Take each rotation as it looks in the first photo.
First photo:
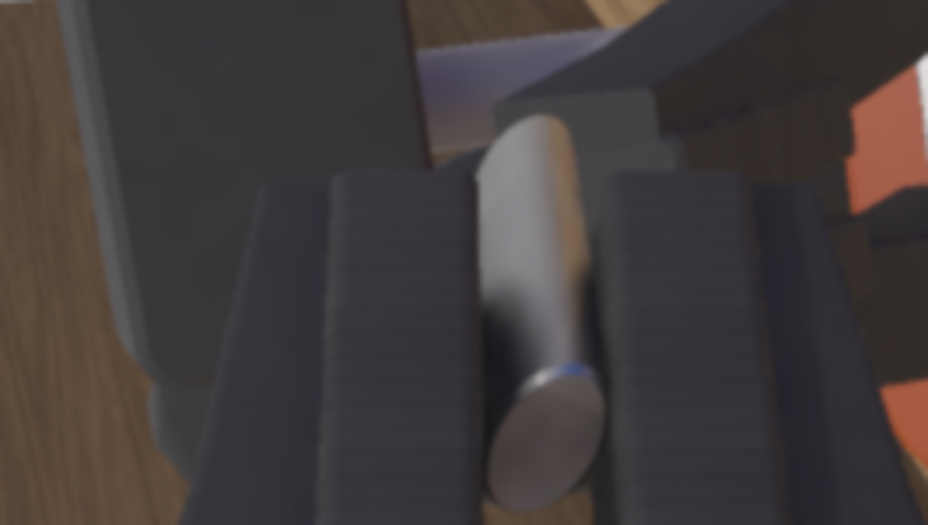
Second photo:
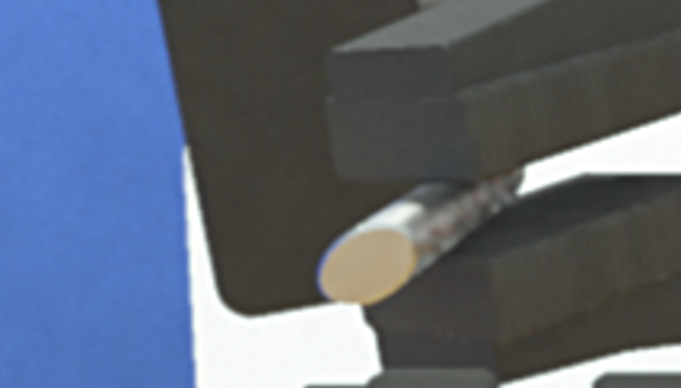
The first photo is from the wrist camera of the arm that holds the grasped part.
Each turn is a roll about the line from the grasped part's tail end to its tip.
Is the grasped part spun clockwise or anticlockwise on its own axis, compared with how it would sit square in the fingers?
Clockwise
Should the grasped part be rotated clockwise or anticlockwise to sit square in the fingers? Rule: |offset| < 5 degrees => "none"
Anticlockwise
